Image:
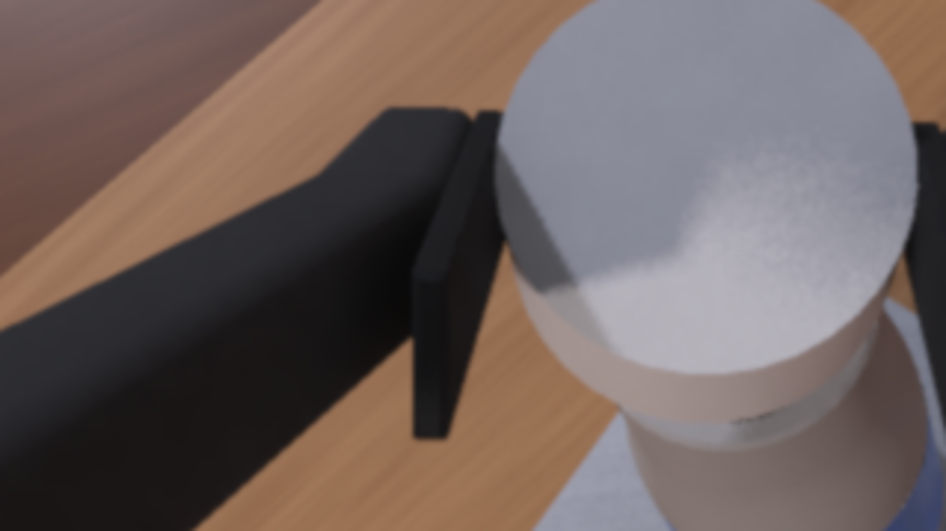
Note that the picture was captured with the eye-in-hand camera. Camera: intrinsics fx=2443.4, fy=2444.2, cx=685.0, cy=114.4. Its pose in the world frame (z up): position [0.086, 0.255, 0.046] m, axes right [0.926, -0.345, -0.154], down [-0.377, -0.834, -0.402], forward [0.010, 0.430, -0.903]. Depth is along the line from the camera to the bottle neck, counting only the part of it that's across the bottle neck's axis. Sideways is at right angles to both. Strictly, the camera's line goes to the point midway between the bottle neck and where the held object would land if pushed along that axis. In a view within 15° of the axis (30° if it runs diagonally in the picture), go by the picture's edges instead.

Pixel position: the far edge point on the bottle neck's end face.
x=680, y=184
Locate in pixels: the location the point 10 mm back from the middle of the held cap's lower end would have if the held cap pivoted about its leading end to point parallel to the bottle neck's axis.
x=682, y=180
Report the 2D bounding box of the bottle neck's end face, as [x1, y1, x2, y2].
[589, 173, 872, 442]
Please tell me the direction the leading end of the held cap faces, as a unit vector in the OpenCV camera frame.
[0.00, 0.32, 0.95]
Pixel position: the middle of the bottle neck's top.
x=730, y=304
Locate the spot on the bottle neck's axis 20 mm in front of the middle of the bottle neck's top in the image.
x=689, y=207
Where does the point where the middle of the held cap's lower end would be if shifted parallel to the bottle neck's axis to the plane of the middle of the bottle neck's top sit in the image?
x=731, y=300
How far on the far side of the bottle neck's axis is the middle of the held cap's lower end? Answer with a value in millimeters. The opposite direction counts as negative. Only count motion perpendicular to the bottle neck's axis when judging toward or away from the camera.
+0.3
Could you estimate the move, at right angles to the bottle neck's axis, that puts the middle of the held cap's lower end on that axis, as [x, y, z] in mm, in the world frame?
[-0.2, -0.3, 0.0]
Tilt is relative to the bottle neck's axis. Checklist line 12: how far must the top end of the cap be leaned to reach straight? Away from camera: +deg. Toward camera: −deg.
8°
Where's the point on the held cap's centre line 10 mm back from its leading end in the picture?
x=705, y=193
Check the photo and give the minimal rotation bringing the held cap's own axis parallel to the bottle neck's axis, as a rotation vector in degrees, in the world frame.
[-8, -7, 0]
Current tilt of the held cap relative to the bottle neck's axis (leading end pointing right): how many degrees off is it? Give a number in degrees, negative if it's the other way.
-6
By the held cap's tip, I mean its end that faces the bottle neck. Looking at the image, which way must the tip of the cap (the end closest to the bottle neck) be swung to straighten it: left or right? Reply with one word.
right
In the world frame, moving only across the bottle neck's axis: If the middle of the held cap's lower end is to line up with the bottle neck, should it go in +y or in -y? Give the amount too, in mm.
0.3 mm -y
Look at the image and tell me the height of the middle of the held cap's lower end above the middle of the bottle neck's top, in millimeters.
13.9
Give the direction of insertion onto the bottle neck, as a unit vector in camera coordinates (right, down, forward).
[0.15, 0.40, 0.90]
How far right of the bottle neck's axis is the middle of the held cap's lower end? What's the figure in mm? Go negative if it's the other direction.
+0.2
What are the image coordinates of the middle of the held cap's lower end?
x=704, y=234
